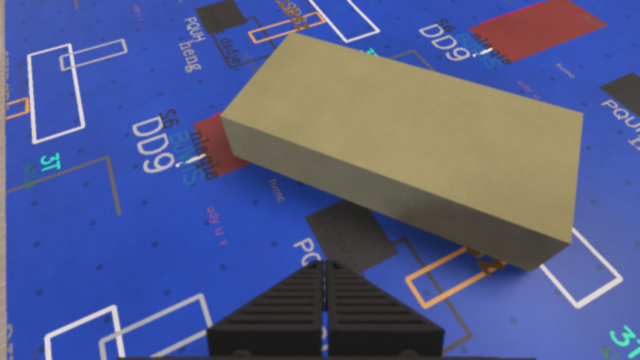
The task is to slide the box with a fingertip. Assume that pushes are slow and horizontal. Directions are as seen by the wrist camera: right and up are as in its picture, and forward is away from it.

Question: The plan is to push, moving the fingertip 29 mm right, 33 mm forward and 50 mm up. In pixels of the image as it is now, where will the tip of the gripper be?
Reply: (389, 134)

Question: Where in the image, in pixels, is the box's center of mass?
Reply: (395, 136)

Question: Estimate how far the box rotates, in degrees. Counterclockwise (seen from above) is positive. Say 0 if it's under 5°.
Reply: 0
